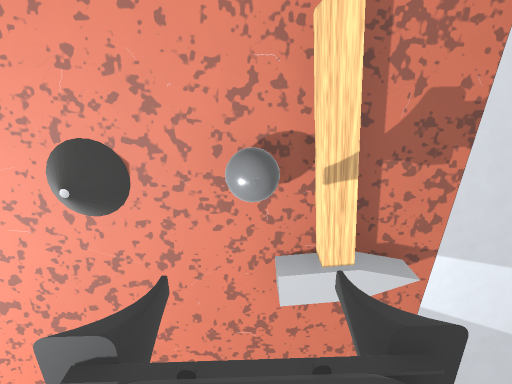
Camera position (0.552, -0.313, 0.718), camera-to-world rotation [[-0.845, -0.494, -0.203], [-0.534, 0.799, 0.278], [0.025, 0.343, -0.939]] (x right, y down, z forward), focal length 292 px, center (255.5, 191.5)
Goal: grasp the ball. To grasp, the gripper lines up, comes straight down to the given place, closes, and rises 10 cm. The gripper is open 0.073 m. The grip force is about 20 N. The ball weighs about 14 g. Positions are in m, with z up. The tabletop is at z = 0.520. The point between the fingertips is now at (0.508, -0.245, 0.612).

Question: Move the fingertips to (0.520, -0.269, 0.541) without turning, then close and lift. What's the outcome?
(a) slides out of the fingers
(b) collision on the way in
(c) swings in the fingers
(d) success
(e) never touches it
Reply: d

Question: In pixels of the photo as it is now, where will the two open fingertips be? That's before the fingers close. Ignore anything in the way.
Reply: (196, 178) and (311, 175)

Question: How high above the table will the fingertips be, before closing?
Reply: 0.021 m

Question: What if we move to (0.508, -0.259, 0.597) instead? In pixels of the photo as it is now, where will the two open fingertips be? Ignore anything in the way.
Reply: (190, 242) and (344, 238)

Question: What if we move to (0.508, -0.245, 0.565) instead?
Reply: (189, 232) and (313, 229)

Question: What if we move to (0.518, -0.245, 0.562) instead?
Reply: (176, 223) and (299, 220)

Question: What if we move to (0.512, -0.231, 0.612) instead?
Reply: (145, 303) and (308, 298)

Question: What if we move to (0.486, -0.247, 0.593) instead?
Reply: (219, 277) and (361, 273)

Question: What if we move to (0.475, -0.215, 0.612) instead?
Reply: (202, 357) and (351, 352)

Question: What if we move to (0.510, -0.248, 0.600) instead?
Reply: (174, 262) and (329, 258)
